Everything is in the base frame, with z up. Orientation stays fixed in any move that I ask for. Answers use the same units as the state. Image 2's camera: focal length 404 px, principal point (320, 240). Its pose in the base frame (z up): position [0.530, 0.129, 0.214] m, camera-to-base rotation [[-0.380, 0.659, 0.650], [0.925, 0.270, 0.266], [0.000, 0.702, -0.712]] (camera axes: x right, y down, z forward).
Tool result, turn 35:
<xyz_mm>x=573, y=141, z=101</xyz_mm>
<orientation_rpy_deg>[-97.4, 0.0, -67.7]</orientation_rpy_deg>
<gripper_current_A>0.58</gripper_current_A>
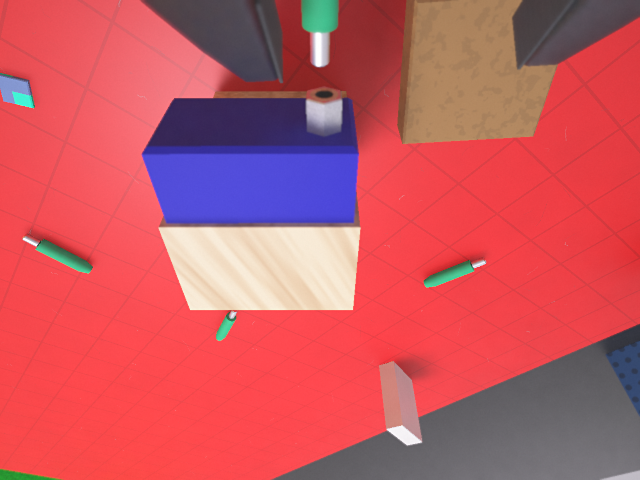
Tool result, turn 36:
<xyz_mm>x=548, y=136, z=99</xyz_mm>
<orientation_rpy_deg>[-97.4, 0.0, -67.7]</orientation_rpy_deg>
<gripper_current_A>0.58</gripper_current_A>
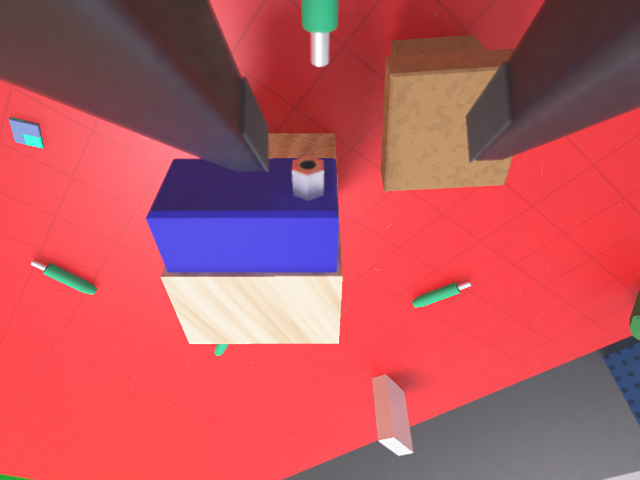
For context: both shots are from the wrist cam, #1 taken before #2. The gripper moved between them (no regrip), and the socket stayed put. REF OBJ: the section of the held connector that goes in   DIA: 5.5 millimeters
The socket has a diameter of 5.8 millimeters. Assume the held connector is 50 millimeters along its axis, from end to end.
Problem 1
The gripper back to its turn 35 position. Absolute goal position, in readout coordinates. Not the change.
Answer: x=573, y=141, z=101
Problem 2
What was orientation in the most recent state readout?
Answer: [-97.4, 0.0, -67.7]
